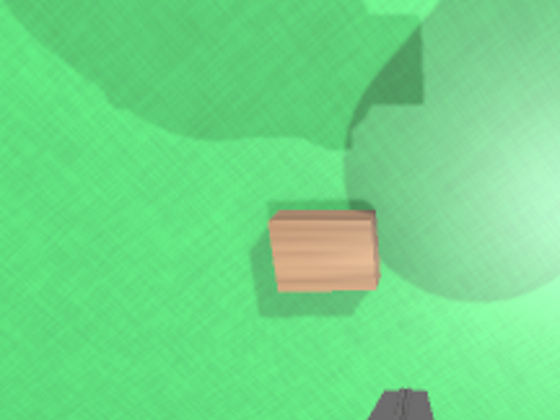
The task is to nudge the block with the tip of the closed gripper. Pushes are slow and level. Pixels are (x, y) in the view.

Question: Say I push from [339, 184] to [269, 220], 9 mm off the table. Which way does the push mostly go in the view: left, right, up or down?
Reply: left

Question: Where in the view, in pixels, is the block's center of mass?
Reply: [327, 250]

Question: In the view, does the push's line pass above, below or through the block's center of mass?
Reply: Above it

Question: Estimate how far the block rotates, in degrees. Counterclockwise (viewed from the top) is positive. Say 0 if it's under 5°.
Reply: 12
